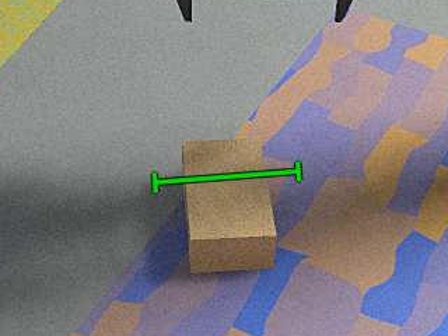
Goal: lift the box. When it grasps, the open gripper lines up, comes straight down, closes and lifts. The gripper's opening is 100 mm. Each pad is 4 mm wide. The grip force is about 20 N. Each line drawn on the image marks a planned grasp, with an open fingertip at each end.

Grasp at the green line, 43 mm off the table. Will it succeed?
No.
